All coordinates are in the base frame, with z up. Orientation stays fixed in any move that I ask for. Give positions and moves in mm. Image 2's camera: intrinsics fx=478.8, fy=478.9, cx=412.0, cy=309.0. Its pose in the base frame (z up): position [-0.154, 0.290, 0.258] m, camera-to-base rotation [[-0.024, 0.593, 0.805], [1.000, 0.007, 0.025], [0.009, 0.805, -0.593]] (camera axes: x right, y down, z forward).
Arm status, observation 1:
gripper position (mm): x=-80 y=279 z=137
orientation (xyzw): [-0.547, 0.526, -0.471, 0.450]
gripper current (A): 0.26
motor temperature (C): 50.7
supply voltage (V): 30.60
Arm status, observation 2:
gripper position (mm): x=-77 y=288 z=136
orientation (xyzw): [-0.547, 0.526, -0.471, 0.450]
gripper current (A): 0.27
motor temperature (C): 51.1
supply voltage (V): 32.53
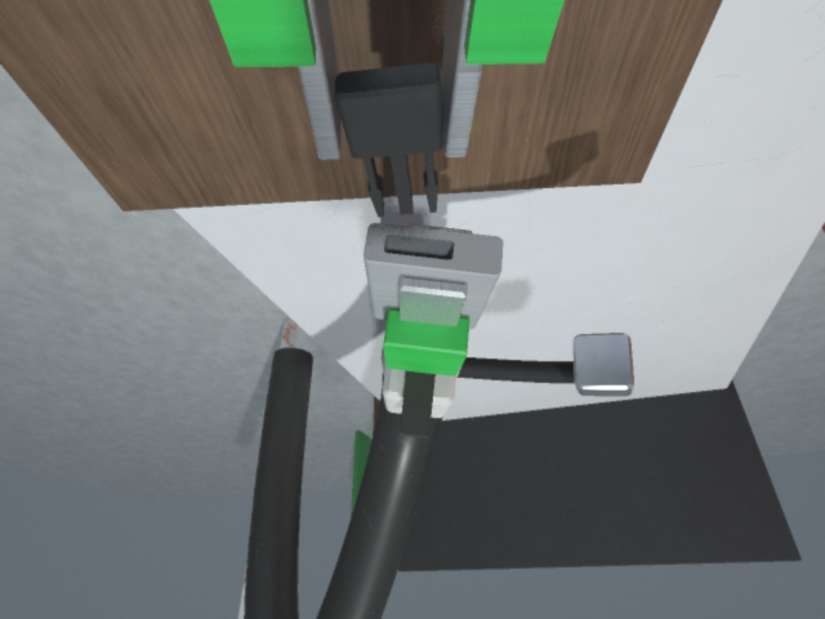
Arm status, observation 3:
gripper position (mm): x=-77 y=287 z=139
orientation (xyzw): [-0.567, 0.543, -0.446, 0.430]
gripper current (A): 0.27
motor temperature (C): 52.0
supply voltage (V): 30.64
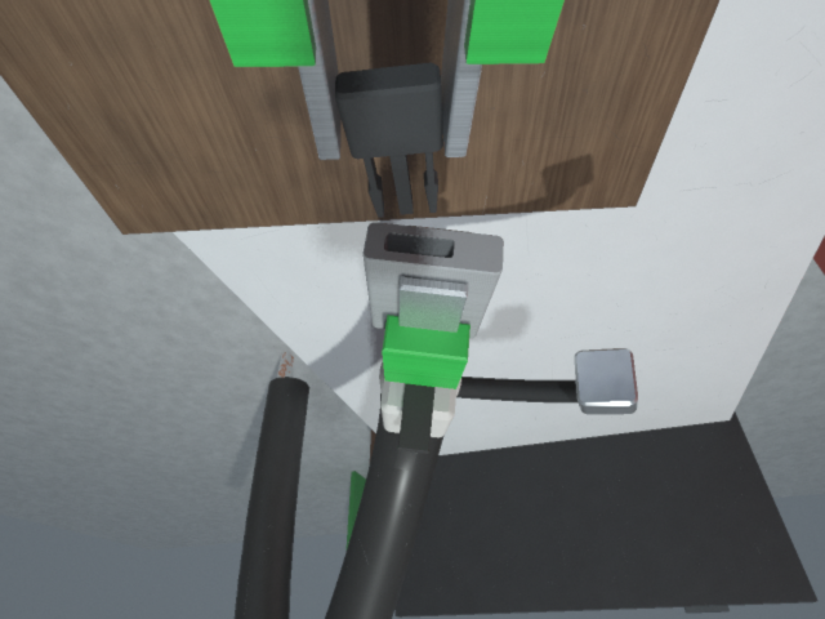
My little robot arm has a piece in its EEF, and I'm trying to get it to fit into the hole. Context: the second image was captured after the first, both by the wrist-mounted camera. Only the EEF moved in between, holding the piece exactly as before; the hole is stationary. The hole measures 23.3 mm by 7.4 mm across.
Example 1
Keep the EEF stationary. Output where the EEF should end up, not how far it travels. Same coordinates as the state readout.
x=-77 y=287 z=139
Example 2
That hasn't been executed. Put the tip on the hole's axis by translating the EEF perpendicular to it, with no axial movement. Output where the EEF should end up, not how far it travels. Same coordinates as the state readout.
x=-74 y=291 z=153
